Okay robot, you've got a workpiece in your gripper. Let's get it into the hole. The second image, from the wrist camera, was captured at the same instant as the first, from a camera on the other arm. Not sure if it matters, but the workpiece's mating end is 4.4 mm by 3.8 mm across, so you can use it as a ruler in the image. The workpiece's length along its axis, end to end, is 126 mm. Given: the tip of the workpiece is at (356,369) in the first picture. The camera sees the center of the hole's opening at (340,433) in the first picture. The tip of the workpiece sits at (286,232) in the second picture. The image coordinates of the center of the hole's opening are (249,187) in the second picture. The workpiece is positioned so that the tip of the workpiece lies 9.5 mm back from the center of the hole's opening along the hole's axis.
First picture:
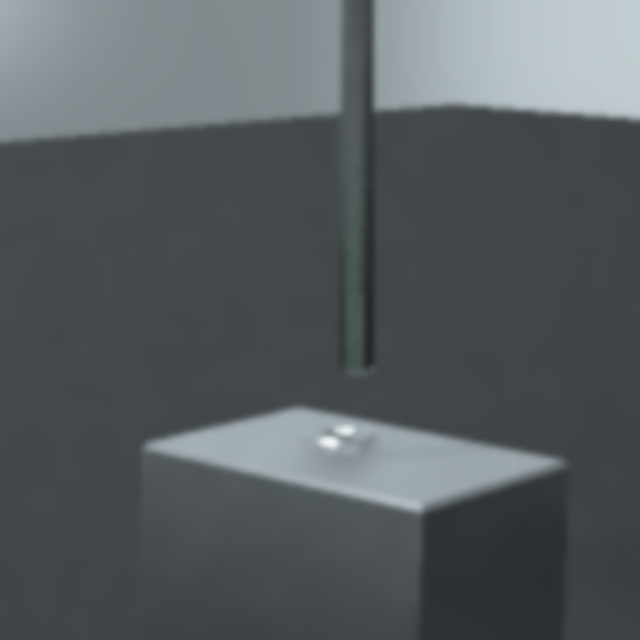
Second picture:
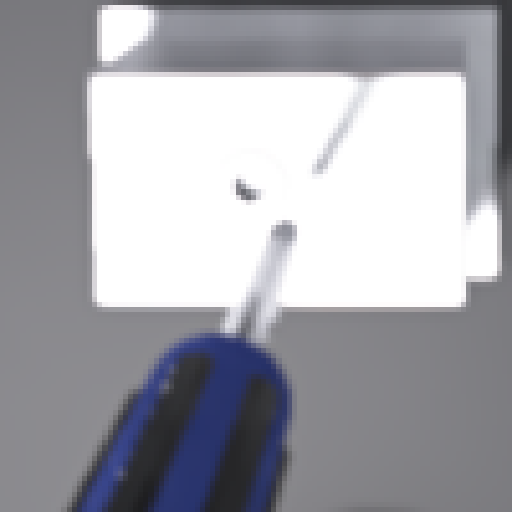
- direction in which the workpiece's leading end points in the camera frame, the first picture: [0.00, 1.00, 0.02]
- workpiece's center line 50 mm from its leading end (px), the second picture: (228,378)
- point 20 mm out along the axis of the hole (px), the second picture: (229,224)
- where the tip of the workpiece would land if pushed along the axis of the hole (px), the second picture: (293,214)
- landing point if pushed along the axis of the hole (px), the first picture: (354,444)

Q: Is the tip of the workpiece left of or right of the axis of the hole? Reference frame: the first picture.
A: right

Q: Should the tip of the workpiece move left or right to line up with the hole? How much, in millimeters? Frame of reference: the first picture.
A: left, 2 mm

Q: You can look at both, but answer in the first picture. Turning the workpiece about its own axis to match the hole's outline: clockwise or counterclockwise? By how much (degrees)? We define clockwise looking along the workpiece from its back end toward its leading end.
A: Can't tell exactly from this view: somewhere between 20 degrees clockwise and 14 degrees counterclockwise. A closer look or another angle would help.

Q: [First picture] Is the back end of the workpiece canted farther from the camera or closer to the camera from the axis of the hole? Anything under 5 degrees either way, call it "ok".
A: ok

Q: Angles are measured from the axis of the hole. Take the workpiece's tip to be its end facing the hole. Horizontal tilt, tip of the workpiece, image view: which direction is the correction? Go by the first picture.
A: Left

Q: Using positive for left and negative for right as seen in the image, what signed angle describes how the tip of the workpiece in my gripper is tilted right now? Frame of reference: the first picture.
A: -2°

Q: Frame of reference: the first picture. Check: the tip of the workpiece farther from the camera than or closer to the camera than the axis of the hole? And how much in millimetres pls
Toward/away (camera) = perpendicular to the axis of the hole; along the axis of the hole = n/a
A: closer, 6 mm

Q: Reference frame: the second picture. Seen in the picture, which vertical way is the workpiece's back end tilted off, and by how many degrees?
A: Down, 2°

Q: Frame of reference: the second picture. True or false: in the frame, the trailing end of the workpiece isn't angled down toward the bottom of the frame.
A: False
